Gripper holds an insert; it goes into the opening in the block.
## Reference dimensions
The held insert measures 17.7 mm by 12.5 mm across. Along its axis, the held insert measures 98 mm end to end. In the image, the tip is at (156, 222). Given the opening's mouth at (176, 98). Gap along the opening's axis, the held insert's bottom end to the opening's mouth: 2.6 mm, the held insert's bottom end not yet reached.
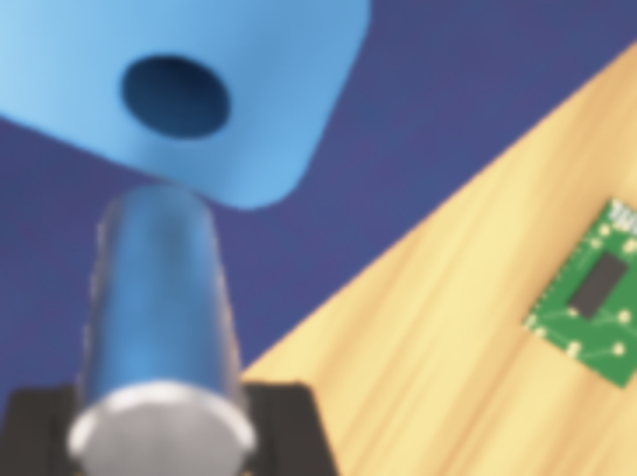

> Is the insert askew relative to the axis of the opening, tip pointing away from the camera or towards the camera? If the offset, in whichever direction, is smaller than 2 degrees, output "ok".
Away
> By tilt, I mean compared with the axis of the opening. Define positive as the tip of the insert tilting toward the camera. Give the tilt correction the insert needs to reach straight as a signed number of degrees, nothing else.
9
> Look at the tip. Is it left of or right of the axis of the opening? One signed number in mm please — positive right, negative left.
-5.9
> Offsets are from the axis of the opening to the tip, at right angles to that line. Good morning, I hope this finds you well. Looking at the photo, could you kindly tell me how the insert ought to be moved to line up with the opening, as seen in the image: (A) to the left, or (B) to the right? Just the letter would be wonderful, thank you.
B
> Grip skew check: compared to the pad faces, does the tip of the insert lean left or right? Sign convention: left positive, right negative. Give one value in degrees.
0
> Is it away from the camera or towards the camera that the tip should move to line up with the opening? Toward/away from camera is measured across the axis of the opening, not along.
Towards
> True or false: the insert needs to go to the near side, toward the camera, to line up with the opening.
True
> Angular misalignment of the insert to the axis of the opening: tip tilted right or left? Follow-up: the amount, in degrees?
1 degree right
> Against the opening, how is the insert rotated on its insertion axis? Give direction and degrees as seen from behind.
Anticlockwise 24°
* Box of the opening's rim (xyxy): [120, 55, 231, 142]
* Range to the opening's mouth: 24.6 cm
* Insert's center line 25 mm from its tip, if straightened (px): (164, 287)
